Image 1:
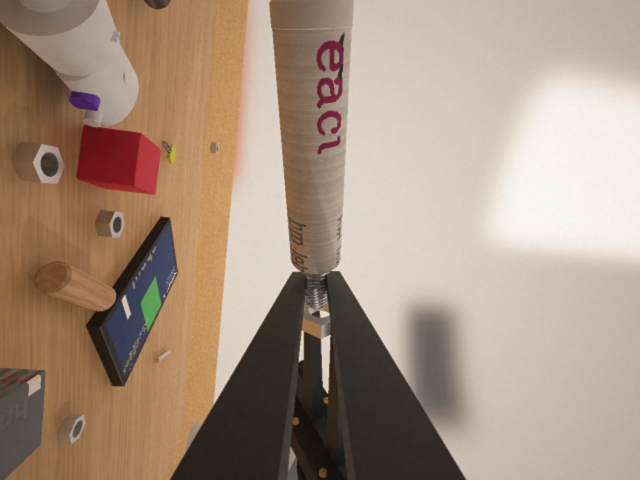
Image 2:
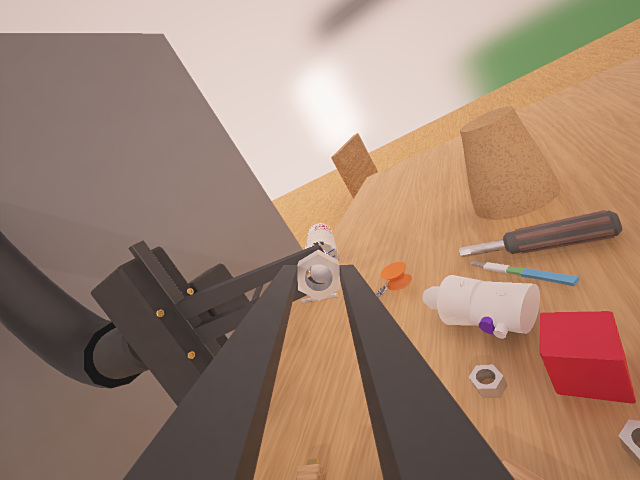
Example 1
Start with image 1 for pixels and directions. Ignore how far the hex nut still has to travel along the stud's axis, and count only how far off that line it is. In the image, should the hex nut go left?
Yes
